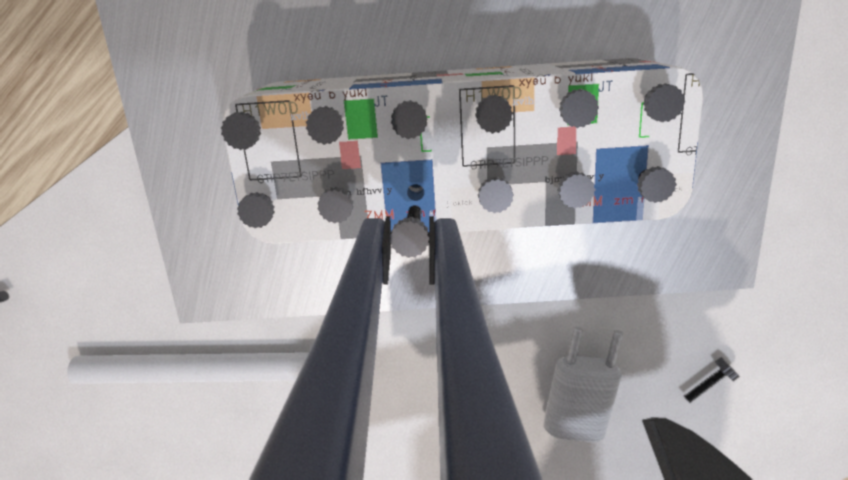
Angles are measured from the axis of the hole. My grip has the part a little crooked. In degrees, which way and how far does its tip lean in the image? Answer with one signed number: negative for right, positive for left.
-3°

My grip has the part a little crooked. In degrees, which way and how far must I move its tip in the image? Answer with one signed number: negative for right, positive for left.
3°

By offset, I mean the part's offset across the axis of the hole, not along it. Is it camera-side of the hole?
No.

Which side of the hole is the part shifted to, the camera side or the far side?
The far side, 4 mm.
